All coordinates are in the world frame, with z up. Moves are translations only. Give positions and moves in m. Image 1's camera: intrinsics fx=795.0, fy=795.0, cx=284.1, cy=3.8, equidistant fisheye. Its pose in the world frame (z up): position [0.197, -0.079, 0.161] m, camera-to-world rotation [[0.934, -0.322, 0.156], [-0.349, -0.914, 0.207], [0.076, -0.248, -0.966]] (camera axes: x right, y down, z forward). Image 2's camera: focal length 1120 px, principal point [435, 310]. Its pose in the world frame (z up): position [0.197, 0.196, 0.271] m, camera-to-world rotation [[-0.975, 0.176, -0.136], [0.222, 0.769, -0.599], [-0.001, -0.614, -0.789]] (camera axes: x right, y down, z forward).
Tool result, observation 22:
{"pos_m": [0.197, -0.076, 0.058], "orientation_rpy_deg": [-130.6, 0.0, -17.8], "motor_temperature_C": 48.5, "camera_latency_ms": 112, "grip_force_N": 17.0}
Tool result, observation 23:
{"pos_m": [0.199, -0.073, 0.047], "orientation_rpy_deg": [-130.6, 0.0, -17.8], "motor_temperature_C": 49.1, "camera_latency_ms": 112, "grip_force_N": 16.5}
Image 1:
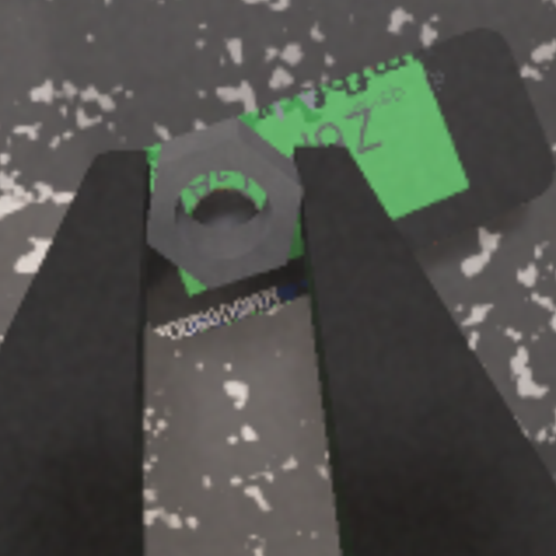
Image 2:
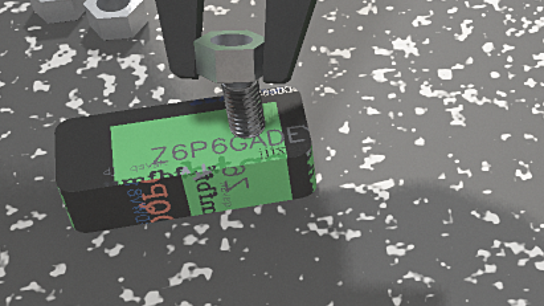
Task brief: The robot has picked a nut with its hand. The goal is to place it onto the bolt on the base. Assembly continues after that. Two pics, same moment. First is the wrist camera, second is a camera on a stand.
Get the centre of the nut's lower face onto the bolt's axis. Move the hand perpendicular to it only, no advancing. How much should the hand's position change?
[-0.001, -0.005, 0.000]
